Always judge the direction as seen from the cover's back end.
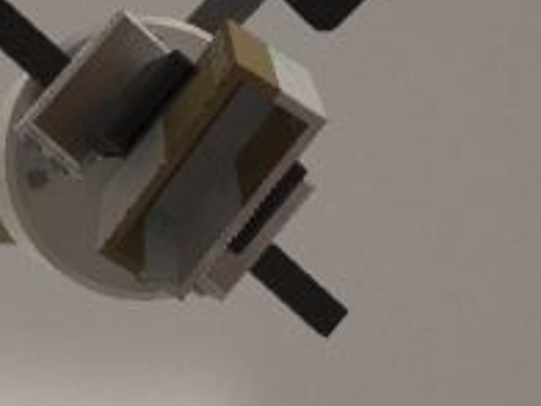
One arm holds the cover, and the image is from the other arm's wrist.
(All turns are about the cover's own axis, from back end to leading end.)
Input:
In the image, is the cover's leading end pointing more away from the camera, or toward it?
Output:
Toward
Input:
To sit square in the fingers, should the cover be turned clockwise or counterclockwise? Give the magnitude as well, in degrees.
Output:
9° counterclockwise
